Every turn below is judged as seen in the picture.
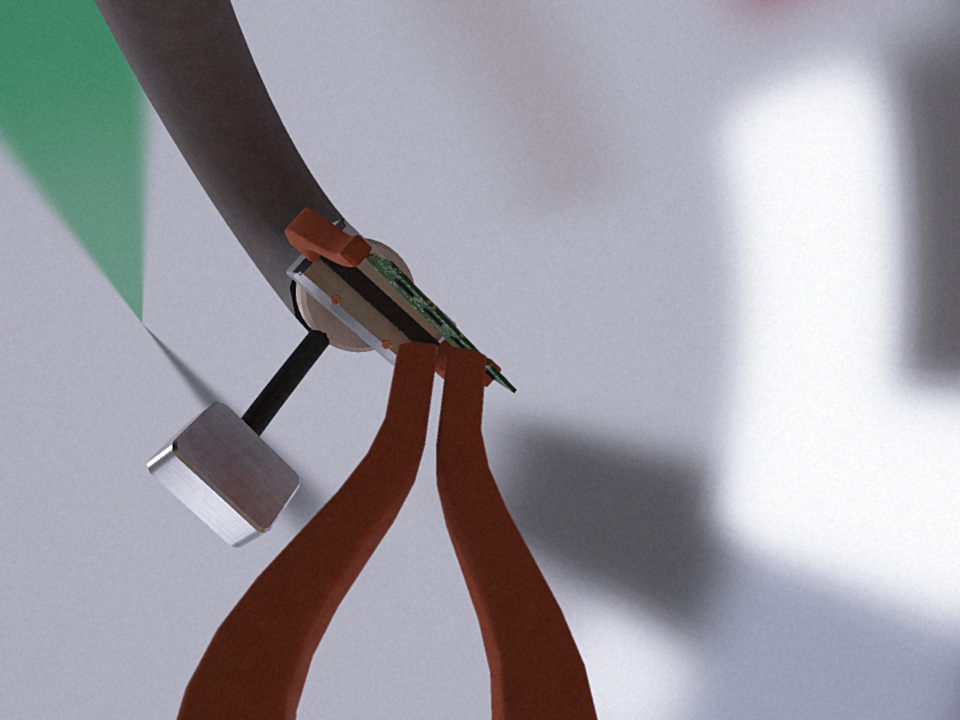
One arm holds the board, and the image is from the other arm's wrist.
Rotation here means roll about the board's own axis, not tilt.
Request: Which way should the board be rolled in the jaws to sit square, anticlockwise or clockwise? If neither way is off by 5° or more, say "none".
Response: none
